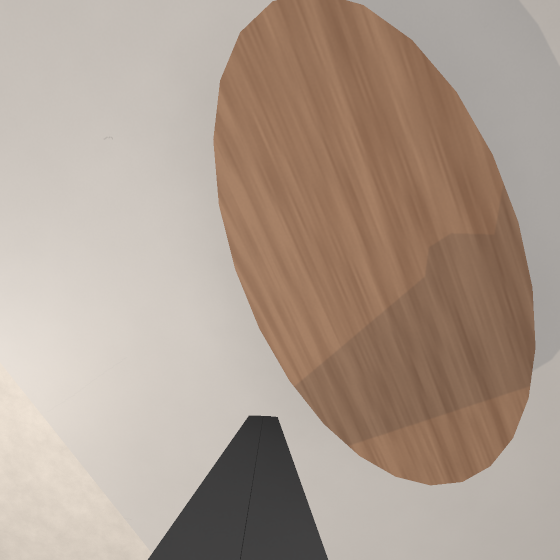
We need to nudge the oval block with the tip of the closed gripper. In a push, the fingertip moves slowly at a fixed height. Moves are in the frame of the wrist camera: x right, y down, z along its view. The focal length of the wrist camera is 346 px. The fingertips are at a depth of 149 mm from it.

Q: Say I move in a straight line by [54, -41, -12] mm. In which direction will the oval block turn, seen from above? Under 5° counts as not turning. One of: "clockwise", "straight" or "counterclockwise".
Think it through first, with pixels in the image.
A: The push goes from [263, 422] to [397, 330].
In the image, it goes mostly right.
The center of mass is at [369, 266].
The push's line passes below the center of mass.
Pushing right, below the center of mass, turns it counterclockwise.
Answer: counterclockwise

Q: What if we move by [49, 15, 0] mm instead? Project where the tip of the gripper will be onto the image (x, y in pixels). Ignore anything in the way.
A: [377, 458]

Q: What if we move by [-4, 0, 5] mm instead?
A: [254, 417]

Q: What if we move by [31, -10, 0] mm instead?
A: [335, 398]
